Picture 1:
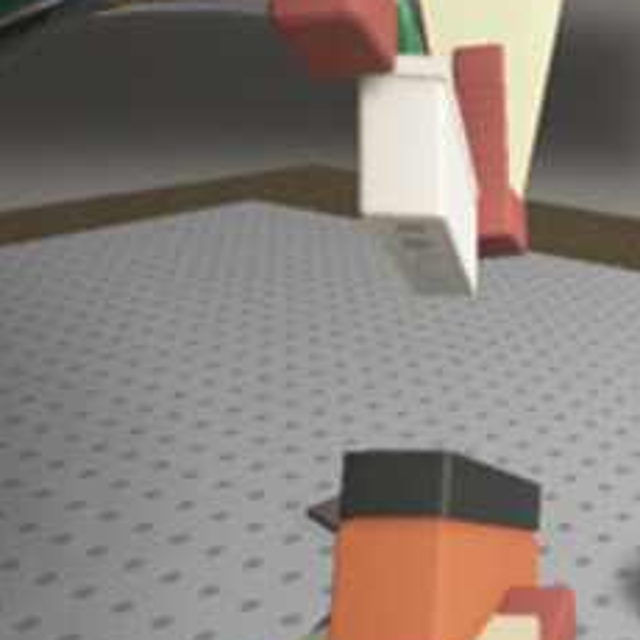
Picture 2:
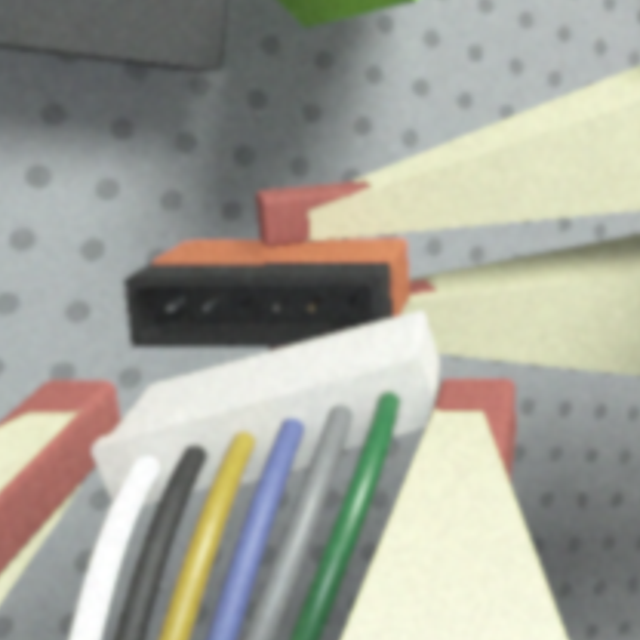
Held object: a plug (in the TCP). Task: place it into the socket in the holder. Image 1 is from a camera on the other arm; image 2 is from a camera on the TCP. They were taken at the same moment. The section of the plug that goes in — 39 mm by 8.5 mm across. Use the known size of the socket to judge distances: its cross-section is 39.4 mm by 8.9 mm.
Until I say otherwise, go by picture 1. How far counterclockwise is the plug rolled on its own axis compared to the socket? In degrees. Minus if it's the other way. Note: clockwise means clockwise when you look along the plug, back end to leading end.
13

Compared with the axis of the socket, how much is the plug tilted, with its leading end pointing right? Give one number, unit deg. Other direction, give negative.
4

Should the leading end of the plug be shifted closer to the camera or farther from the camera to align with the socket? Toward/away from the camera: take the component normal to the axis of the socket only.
Farther

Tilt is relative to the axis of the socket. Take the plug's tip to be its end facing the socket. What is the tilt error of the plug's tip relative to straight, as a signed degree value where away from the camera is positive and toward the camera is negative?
+5°

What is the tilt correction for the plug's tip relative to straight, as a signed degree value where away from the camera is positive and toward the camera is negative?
-5°

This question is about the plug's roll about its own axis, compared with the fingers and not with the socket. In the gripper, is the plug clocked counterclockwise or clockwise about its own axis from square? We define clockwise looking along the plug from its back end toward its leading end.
Counterclockwise
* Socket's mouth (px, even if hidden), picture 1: [460, 470]
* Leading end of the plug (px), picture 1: [428, 263]
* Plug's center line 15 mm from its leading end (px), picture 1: [427, 147]
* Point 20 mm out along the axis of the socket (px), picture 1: [468, 330]
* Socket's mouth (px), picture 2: [254, 311]
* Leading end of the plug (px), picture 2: [295, 374]
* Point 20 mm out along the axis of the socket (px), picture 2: [204, 359]
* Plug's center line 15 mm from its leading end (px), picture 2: [271, 428]
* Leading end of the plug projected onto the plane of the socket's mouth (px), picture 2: [341, 313]
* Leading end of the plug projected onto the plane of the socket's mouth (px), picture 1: [415, 457]
